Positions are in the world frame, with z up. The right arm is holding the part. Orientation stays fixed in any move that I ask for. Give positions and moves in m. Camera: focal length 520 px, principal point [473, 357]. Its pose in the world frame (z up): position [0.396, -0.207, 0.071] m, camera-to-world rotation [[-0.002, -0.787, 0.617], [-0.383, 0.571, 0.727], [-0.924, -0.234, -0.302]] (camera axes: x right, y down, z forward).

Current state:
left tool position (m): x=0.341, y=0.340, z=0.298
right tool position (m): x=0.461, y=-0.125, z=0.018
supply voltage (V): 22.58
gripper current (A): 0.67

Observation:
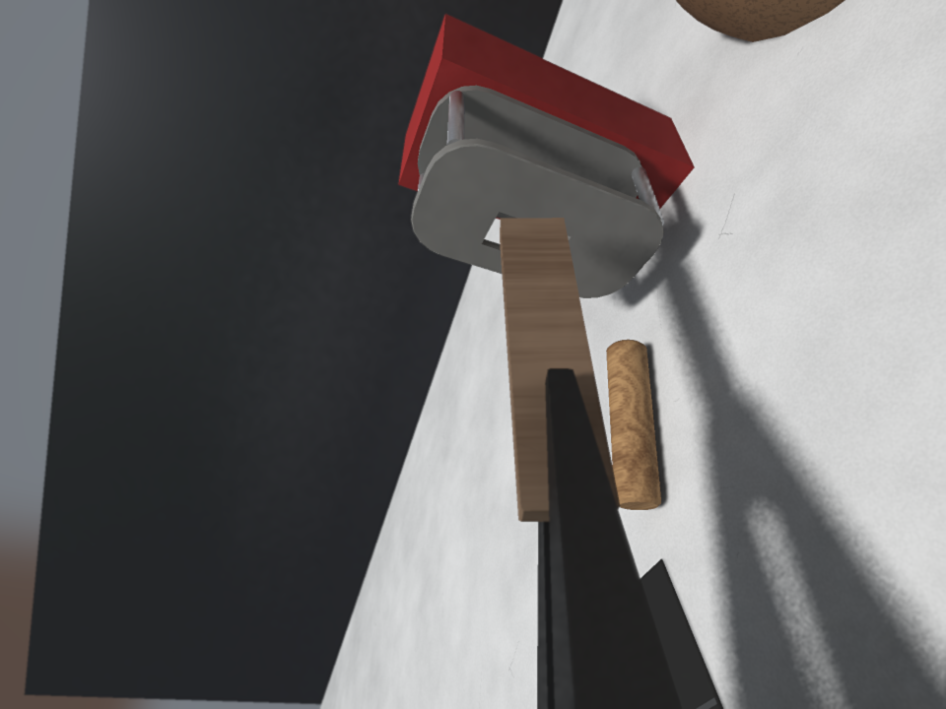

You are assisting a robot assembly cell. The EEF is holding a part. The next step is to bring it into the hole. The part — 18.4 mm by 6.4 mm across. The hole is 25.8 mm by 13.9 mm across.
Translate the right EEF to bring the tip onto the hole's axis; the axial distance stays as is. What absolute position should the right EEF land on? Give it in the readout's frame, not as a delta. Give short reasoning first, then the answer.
Now at x=0.461, y=-0.125, z=0.018
Move by x=0.000, y=0.013, z=-0.006
x: 0.461 + 0.000 = 0.461
y: -0.125 + 0.013 = -0.112
z: 0.018 - 0.006 = 0.012
=> x=0.461, y=-0.112, z=0.012
